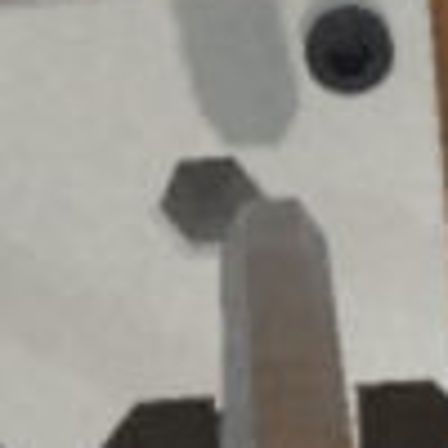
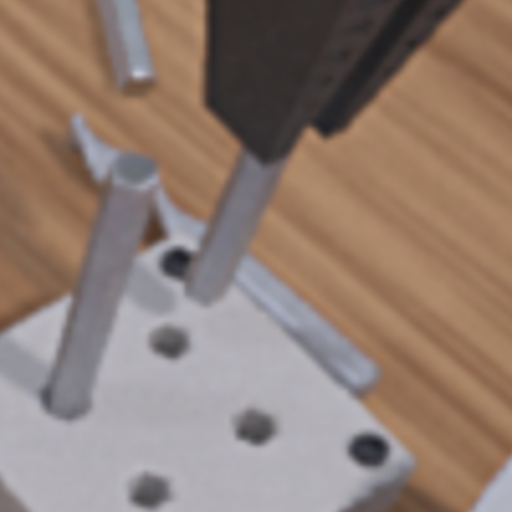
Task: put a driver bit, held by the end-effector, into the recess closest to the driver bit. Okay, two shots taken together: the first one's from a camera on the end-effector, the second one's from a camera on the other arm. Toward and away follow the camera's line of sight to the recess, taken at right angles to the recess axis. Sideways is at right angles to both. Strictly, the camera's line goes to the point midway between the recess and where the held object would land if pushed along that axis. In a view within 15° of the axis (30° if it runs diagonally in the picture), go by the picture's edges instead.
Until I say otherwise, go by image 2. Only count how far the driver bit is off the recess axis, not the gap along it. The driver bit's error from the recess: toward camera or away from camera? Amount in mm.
Away from camera, 4 mm.
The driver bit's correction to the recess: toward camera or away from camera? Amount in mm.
Toward camera, 4 mm.
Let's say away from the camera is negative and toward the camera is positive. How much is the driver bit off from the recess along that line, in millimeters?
-4 mm
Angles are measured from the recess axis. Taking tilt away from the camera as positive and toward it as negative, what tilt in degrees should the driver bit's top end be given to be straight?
-3°
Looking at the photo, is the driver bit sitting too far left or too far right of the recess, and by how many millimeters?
Too far right, 2 mm
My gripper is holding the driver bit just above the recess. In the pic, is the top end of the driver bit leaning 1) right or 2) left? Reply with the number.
1
